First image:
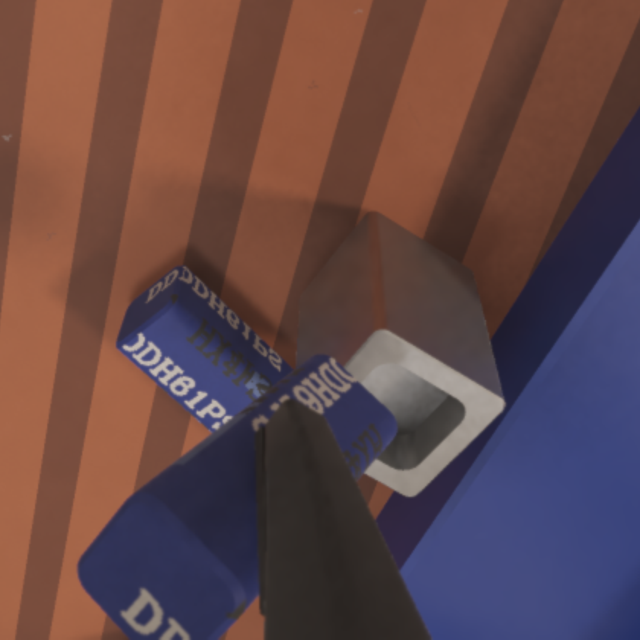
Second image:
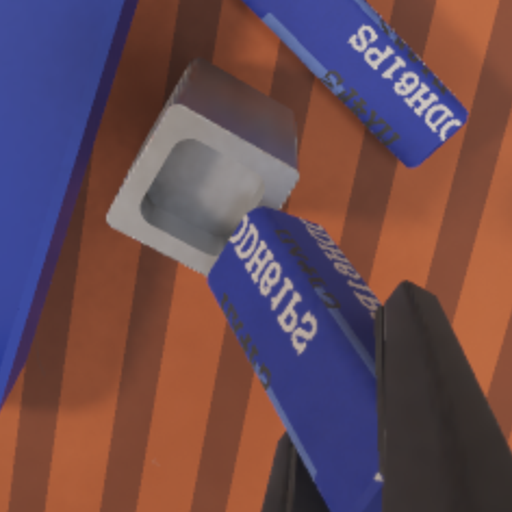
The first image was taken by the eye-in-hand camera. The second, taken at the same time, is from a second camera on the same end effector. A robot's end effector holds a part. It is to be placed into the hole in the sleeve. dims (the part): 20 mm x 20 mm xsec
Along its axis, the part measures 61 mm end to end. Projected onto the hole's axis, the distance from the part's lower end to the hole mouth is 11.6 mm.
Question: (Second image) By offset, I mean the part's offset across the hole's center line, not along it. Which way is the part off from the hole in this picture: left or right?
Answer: right
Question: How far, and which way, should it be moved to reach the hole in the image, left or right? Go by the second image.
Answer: 13.9 mm left
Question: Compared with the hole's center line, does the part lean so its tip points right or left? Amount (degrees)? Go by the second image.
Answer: 24° left
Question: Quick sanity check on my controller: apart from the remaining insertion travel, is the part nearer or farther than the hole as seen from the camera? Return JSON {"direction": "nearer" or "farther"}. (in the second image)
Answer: {"direction": "farther"}
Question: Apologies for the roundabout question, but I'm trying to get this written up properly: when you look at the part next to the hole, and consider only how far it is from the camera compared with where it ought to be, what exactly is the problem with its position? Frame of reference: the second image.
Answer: It's too far from the camera
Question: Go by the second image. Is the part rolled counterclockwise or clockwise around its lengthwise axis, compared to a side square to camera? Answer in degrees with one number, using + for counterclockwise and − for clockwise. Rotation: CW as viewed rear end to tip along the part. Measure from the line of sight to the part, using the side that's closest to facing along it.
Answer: 31
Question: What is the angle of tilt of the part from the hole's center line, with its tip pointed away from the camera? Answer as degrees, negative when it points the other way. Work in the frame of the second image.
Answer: -11
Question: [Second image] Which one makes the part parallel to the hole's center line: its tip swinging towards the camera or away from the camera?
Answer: away
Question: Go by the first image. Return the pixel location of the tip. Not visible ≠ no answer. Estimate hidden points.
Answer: (330, 420)
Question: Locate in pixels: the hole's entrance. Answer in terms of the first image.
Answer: (396, 418)
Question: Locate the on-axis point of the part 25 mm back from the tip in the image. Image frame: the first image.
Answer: (272, 475)
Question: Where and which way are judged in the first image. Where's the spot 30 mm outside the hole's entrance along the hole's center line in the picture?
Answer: (406, 532)
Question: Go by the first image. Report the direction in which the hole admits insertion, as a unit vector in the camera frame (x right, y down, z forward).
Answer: [0.10, -0.50, 0.86]
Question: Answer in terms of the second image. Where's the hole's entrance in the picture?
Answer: (202, 198)
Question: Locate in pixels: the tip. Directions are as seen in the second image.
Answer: (265, 254)
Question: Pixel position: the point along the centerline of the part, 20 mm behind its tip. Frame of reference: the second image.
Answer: (307, 318)
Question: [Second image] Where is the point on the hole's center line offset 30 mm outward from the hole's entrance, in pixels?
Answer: (188, 257)
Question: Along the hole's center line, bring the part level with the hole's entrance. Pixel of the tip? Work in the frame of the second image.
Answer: (266, 232)
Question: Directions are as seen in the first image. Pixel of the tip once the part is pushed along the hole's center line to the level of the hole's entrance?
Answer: (331, 381)
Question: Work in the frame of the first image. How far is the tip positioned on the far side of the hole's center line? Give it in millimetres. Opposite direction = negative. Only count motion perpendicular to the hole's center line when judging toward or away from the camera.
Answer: -9.0
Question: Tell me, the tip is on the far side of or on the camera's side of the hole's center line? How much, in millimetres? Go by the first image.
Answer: 9.0 mm to the camera's side
